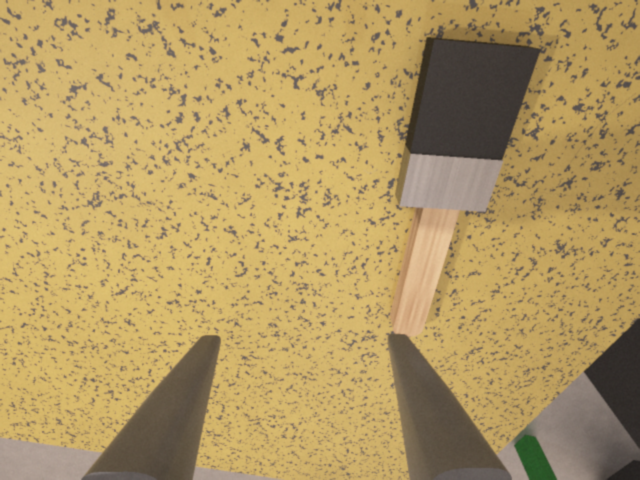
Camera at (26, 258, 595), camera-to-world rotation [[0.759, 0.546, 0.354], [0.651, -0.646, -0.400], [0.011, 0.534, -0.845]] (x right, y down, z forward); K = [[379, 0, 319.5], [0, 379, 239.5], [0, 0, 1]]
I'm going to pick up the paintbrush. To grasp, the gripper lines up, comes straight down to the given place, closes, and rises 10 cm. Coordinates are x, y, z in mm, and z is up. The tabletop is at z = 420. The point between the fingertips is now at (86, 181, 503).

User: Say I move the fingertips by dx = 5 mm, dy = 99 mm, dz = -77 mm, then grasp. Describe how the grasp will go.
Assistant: It's held firmly, and lifts cleanly.

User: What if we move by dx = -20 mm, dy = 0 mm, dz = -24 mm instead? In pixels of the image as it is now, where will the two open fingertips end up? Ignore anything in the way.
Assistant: (188, 266) and (339, 265)

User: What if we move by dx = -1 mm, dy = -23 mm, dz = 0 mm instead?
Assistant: (184, 372) and (340, 371)

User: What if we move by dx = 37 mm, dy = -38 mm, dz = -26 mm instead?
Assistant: (255, 376) and (375, 376)

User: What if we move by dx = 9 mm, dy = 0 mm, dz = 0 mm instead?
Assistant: (242, 350) and (404, 349)
